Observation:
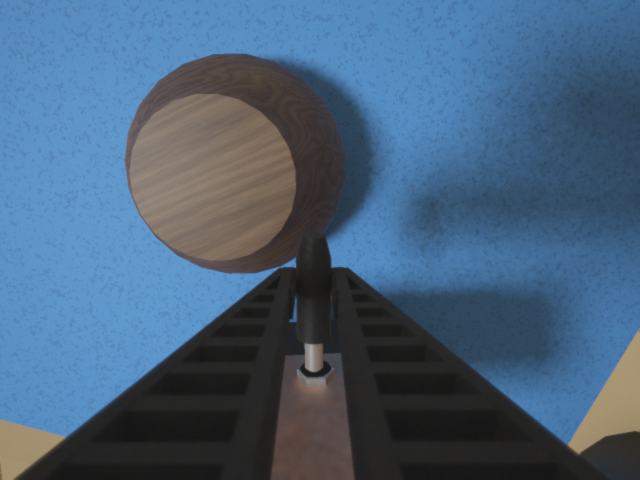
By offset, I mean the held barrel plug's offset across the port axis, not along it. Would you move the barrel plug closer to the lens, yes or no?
No

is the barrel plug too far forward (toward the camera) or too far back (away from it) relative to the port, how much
too far forward, 11.8 mm

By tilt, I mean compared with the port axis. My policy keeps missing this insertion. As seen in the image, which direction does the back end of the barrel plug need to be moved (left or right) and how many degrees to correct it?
Left, 3 degrees
